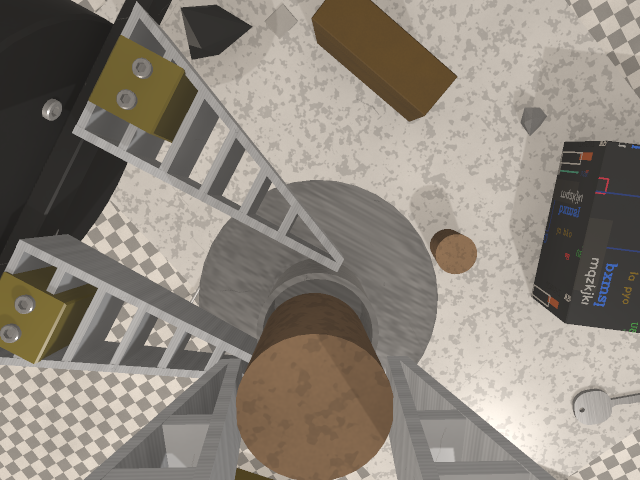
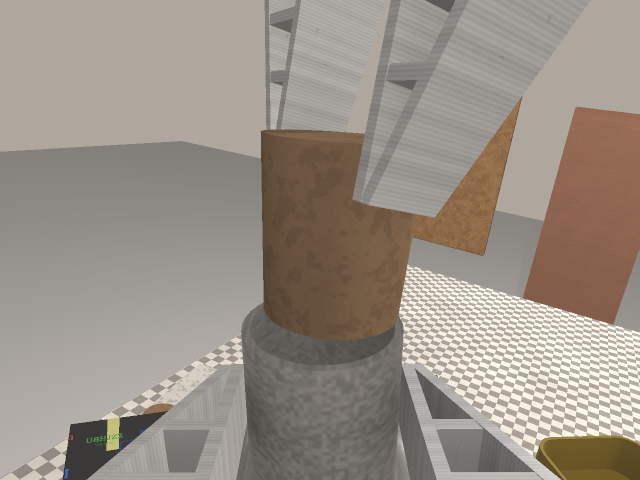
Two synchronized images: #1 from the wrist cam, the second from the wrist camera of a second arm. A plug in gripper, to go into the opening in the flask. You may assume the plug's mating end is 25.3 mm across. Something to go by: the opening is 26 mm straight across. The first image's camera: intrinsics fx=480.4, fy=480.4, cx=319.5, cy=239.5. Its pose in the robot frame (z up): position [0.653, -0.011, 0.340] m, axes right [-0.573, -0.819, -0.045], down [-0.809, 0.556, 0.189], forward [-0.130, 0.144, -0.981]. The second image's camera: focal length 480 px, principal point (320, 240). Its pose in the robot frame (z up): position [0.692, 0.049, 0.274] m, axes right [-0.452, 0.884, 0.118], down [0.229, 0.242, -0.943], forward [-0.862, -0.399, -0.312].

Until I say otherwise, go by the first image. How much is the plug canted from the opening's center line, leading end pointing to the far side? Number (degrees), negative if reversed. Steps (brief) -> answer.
If it were straight, the plug would be seen about 16° from end-on
It's seen about 22° from end-on
Its rear end leans 22 - 16 = 6° to the far side, so its leading end points to the near side
Answer: -6
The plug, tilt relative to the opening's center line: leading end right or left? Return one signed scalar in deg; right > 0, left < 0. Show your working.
Leading end at (314, 342)
20 mm back along its center line: (314, 382)
If it were straight, that would be at (312, 373)
The difference has a component of 2.2 px right
At about 5.31 px/mm, that's 2.2 / 5.31 = 0.4 mm
Its rear end leans asin(0.4 / 20) = 1° that way, so its leading end points left
Answer: -1
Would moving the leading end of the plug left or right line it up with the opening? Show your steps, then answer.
Leading end at (314, 342), opening at (317, 333)
Gap along the axis ≈ 3.2 mm
Pushed straight in, it lands at (314, 338)
Its miss has a component of 3.2 px left
Scale that way ≈ 4.24 px/mm
Offset = 3.2 / 4.24 = 0.8 mm
Answer: right
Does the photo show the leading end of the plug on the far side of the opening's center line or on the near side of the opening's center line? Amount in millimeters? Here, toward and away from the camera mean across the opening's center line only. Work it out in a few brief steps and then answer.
The first image: leading end at (314, 342), opening at (317, 333)
The second image: leading end at (330, 308), opening at (322, 323)
Let g be the gap along the axis, d the offset away from the first image's camera, and s the offset to the right in the first image
s ≈ -0.8 mm
In the first image it looks 2.1 mm out along the axis: 0.26 g + 0.96 d + 0.01 s = 2.1
In the second image it looks 2.7 mm out along the axis: 0.87 g + 0.22 d + 0.44 s = 2.7
Solving: g = 3.2 mm, d = 1.3 mm
Answer: far side, 1.3 mm
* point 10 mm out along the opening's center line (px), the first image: (317, 346)
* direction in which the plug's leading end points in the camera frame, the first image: [-0.02, -0.17, 0.99]
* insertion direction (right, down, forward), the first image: [0.00, -0.07, 1.00]
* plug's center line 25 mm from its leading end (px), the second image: (342, 167)
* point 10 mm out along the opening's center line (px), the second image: (322, 272)
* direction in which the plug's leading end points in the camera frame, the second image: [-0.07, 0.96, 0.27]
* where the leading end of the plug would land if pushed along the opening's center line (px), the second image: (330, 324)
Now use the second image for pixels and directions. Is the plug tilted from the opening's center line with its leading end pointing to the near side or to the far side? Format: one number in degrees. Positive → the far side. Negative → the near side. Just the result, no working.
-3
